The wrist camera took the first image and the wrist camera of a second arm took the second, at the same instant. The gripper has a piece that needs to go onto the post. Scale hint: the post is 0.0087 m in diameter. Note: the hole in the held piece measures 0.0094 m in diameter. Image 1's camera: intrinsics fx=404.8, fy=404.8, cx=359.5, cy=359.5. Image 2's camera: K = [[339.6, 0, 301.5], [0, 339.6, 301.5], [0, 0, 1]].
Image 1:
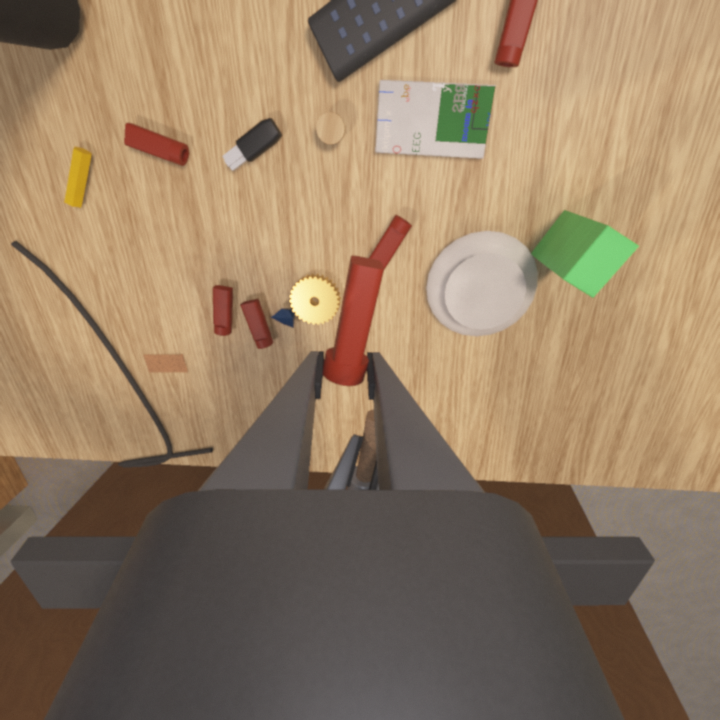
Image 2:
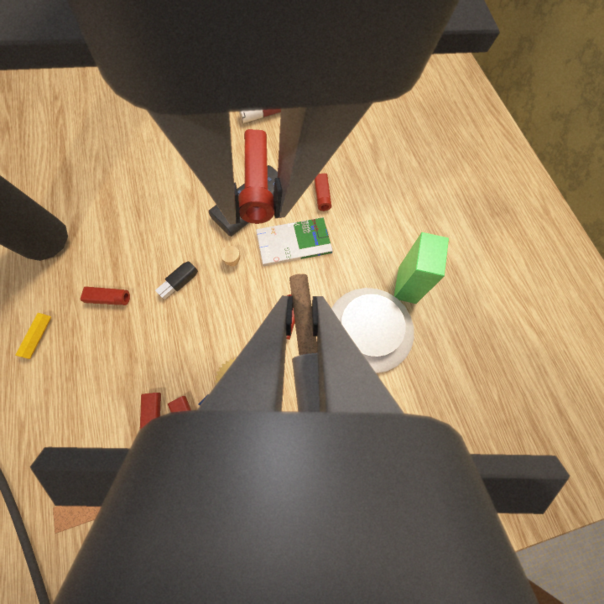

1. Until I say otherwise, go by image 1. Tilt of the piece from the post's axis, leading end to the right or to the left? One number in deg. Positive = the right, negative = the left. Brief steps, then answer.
Leading end at (343, 375)
30 mm back along its center line: (359, 299)
If it were straight, that would be at (352, 302)
The difference has a component of 5.8 px to the right
At about 2.92 px/mm, that's 5.8 / 2.92 = 2.0 mm
Its back end leans asin(2.0 / 30) = 4° that way, so its leading end points to the left
Final answer: -4
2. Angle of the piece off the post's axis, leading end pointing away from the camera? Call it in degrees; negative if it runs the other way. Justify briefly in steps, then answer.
If it were straight, the piece would be seen about 57° from end-on
It's seen about 63° from end-on
Its back end leans 63 - 57 = 6° further from the camera, so its leading end points nearer to the camera
Final answer: -6
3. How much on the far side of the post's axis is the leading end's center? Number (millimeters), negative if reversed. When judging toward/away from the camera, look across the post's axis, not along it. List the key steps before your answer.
Image 1: leading end at (343, 375), post at (376, 415)
Image 2: leading end at (256, 213), post at (298, 277)
Let g be the gap along the axis, d the offset away from image 1's camera, and s the offset to the right in image 1
s ≈ -15.9 mm
In image 1 it looks 12.1 mm out along the axis: 0.79 g + 0.61 d + 0.03 s = 12.1
In image 2 it looks 31.1 mm out along the axis: 0.94 g - 0.35 d - 0.02 s = 31.1
Solving: g = 27.3 mm, d = -14.7 mm
Final answer: -14.7
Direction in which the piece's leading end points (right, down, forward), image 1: [-0.20, 0.89, 0.40]
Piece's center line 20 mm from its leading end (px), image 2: (255, 179)
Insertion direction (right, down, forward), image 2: [0.13, 0.95, -0.28]
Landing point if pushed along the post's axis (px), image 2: (262, 269)
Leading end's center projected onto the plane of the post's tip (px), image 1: (335, 431)
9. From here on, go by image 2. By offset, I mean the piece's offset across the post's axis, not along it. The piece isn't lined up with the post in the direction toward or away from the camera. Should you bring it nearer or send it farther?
Farther
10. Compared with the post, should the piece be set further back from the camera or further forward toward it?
Further back
